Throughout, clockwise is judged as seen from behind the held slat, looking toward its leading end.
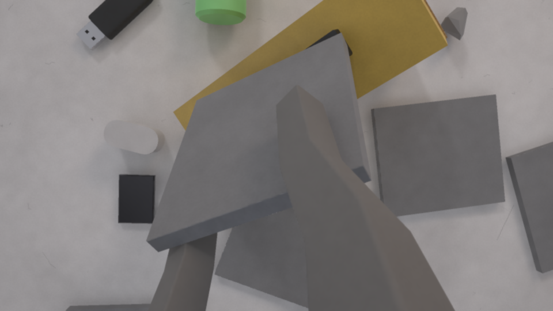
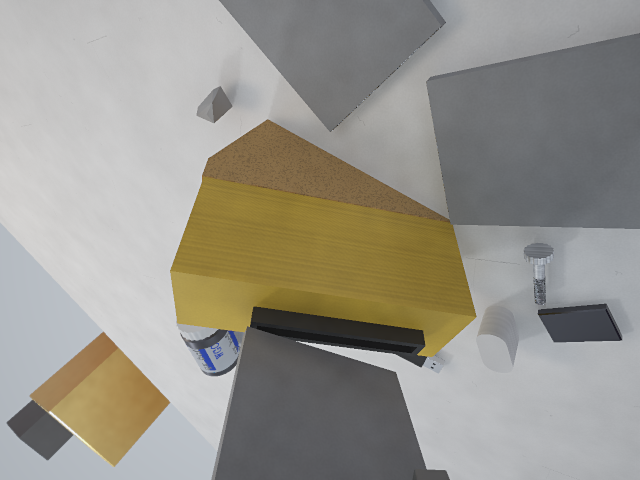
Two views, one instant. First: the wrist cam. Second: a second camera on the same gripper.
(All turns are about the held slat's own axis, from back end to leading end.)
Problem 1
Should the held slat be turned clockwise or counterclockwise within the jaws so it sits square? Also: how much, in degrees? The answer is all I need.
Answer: counterclockwise, 21°
